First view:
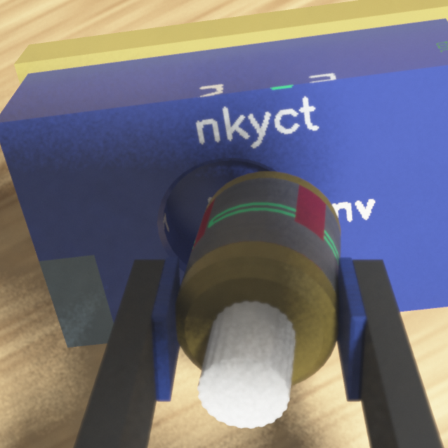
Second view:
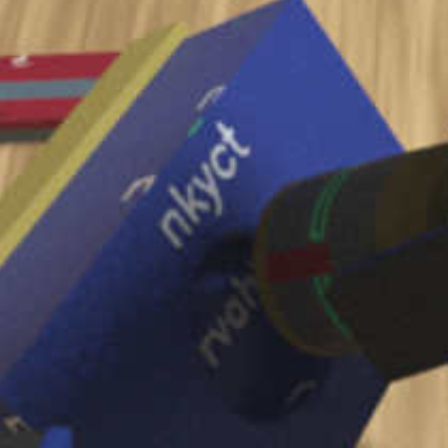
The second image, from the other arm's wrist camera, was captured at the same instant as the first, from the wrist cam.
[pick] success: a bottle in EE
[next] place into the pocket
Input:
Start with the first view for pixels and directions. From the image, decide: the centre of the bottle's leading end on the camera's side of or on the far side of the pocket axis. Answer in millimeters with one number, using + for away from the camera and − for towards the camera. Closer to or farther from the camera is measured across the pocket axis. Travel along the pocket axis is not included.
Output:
-3.2
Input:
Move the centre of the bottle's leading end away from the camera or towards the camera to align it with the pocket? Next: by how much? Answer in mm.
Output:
3.2 mm away
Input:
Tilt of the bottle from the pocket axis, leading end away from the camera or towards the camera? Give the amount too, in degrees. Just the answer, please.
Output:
0°
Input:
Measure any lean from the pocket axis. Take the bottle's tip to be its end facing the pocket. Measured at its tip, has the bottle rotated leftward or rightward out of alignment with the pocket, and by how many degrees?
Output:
Rightward, 6°
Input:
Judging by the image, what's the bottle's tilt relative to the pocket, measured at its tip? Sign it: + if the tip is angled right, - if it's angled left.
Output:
6°
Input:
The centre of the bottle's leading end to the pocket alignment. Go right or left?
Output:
Left
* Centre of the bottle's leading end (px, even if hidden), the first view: (271, 228)
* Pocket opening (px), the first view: (232, 226)
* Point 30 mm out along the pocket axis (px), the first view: (226, 329)
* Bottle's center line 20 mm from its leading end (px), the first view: (260, 295)
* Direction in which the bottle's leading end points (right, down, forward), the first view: [0.10, -0.54, 0.84]
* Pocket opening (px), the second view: (264, 326)
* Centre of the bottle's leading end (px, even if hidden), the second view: (312, 269)
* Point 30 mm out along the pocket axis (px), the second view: (443, 287)
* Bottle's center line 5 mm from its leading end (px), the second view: (338, 264)
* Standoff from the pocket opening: 6.1 mm
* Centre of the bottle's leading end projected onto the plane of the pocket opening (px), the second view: (278, 277)
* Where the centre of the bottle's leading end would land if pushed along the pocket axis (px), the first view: (271, 210)
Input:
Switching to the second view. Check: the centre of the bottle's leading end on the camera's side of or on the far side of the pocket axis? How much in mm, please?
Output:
4.8 mm to the far side
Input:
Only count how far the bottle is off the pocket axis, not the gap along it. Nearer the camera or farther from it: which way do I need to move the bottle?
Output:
Nearer the camera.
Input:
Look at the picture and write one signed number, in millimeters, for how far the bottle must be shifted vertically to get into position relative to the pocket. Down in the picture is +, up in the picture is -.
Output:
+5.8 mm
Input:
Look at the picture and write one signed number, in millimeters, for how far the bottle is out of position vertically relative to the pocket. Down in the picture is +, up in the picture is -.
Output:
-5.8 mm
